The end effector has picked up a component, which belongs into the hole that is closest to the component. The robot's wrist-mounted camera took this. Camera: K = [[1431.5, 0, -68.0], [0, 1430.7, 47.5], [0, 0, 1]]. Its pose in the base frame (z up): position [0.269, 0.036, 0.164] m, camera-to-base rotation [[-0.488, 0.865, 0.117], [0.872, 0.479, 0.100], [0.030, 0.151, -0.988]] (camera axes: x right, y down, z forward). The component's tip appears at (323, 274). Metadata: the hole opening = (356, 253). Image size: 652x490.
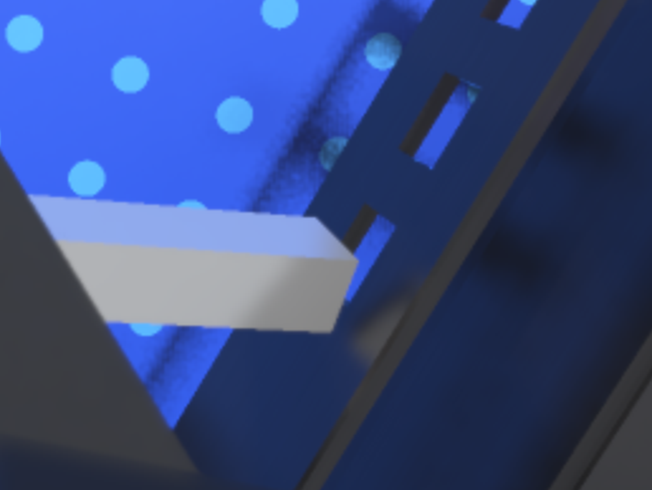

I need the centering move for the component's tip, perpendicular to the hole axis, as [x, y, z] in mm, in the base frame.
[-2.8, 0.0, -4.0]
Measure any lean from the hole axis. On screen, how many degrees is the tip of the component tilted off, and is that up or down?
20.7°, up
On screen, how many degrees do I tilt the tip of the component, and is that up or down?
20.7°, down
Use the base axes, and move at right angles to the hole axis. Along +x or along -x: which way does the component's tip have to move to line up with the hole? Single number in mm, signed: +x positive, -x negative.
-3
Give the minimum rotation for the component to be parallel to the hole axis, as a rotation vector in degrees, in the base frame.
[18, 0, -19]
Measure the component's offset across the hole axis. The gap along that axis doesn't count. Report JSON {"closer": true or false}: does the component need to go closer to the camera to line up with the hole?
{"closer": false}
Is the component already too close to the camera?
Yes
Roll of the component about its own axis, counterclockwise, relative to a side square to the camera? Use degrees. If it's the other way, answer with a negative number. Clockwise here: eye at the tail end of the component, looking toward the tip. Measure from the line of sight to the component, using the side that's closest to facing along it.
-29.9
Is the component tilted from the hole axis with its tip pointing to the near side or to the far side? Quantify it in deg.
far side, 16.0°
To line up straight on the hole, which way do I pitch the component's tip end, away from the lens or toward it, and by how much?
Toward the lens, 16.0°
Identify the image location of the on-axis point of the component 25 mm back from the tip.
(81, 258)
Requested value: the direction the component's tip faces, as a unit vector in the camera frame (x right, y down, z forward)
[0.93, 0.11, 0.34]
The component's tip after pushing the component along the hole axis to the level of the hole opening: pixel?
(354, 291)
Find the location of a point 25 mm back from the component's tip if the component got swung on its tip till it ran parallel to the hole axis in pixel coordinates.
(90, 147)
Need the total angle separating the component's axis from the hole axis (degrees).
25.9°
